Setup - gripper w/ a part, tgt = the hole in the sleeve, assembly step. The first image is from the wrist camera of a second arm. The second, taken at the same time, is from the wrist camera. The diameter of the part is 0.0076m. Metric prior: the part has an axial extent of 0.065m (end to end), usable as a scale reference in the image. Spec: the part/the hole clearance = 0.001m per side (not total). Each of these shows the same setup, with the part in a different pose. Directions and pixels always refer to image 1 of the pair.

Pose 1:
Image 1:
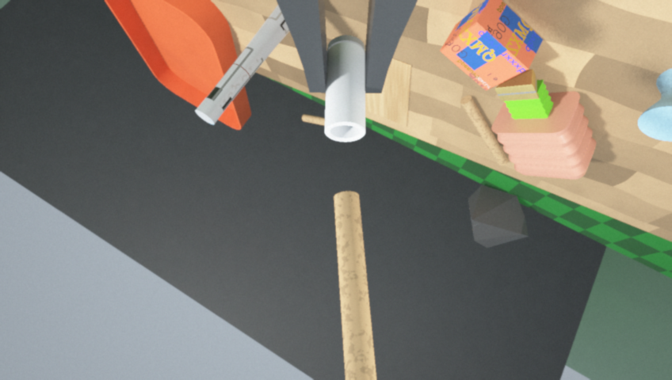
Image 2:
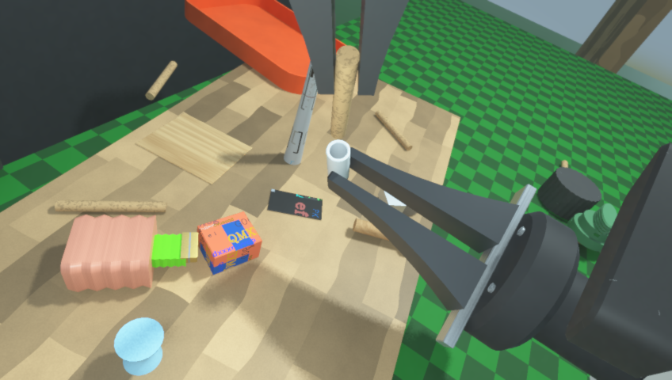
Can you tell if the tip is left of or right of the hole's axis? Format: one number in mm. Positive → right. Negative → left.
0.6

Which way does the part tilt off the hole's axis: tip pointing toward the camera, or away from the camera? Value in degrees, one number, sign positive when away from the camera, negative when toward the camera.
6.9

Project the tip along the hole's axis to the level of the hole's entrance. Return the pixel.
(347, 132)

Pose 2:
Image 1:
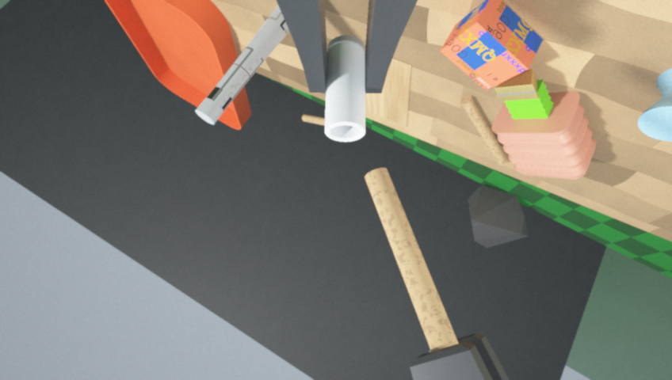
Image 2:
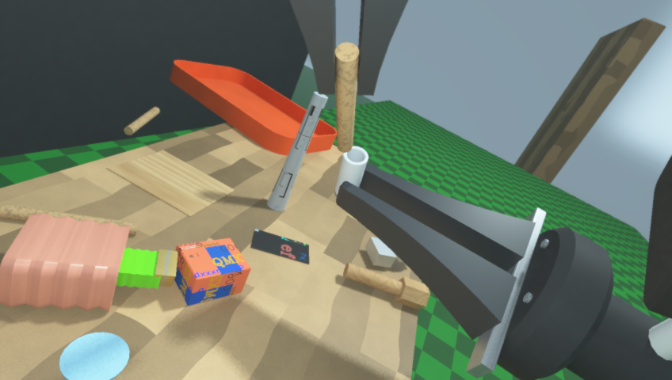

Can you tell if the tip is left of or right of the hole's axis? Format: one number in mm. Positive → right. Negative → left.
9.8

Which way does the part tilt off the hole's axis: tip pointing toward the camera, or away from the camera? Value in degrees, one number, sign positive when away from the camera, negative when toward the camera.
1.5

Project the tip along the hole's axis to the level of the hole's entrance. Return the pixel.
(375, 137)
